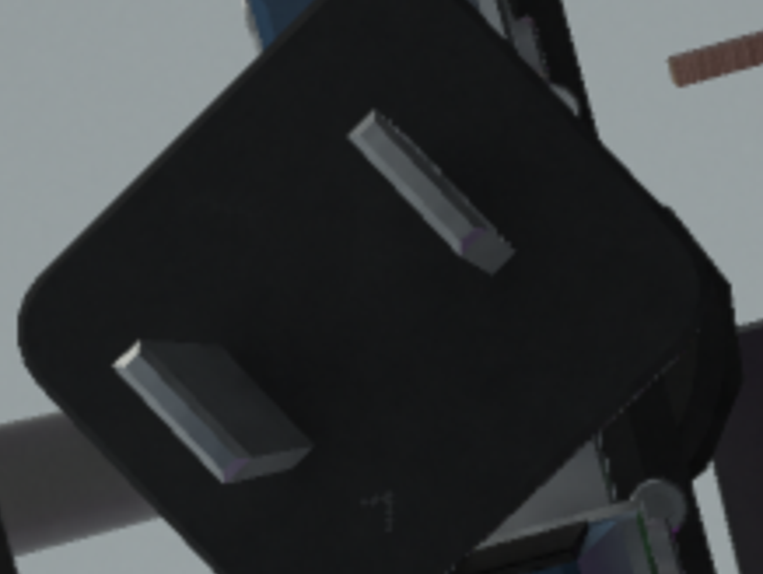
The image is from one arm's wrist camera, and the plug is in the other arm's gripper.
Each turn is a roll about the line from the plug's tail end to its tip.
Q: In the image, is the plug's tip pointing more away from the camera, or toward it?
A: Toward
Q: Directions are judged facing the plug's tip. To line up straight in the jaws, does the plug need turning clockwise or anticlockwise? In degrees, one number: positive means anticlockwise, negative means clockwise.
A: -28
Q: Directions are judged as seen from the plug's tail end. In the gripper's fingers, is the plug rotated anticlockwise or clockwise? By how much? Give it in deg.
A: Clockwise, 28°
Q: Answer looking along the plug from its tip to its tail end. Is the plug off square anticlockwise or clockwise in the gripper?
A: Anticlockwise
